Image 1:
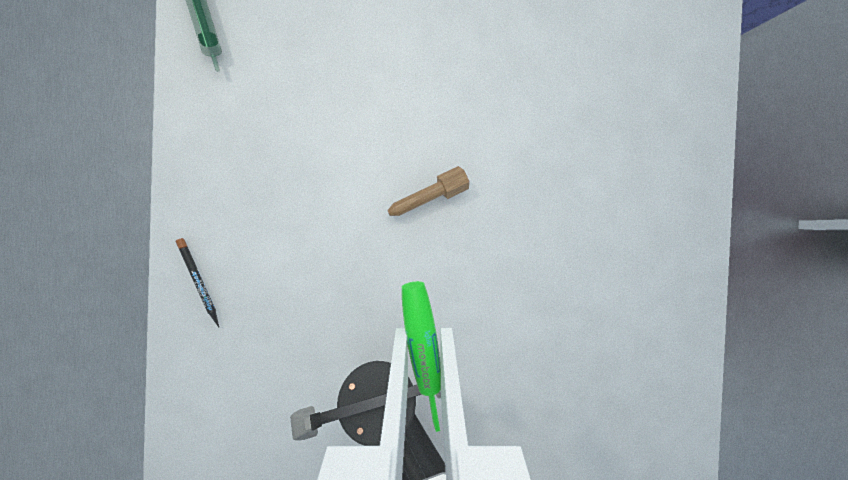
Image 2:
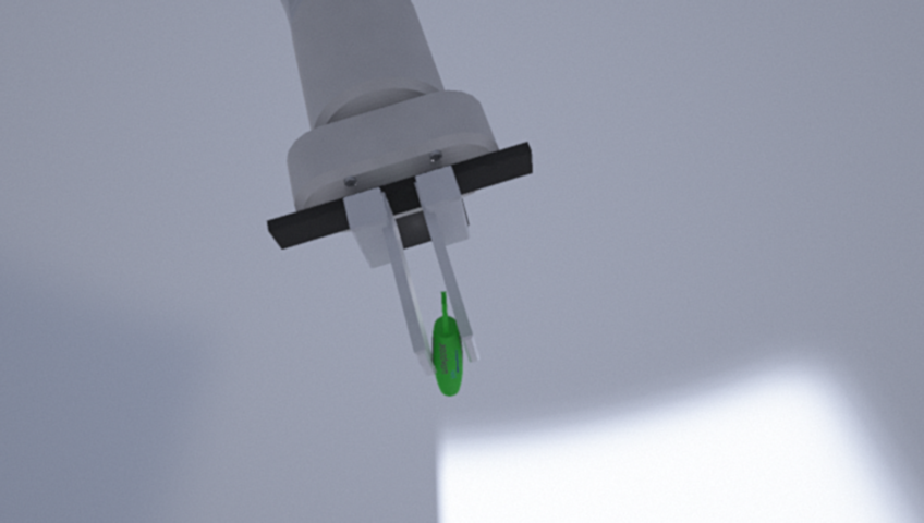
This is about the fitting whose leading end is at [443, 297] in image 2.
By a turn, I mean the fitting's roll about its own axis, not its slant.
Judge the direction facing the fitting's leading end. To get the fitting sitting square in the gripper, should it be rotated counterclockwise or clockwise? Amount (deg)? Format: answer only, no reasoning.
Counterclockwise, 11°
